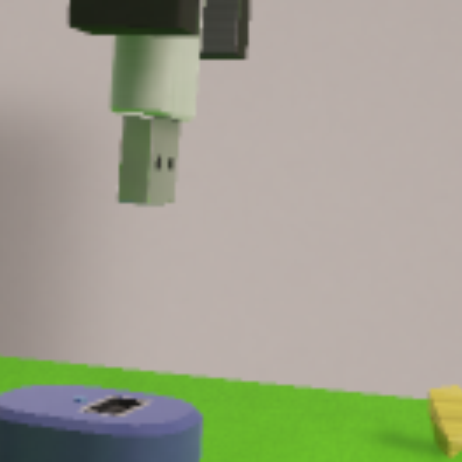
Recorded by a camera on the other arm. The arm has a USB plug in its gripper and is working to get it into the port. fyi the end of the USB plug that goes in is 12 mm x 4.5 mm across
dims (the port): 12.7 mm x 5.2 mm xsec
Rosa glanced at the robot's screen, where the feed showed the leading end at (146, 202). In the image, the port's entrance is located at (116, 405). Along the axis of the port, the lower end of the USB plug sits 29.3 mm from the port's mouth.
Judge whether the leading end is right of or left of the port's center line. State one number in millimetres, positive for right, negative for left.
2.2

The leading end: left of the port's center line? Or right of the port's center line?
Right
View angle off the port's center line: 79.3 degrees
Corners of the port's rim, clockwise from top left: (83, 410), (113, 397), (147, 401), (118, 415)

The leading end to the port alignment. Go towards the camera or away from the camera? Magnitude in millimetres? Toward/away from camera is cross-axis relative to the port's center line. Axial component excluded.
Can't tell exactly from this view: somewhere between 5.0 mm towards and 7.0 mm away. A closer look or another angle would help.

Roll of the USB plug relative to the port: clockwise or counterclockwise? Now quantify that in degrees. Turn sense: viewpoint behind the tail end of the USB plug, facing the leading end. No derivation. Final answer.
Clockwise, 1.0 degrees
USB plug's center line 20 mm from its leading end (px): (157, 57)
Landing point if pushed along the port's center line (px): (131, 408)
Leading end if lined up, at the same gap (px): (130, 201)
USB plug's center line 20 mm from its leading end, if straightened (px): (156, 58)
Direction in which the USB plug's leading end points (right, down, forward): [-0.08, 0.99, 0.14]
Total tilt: 1.7 degrees
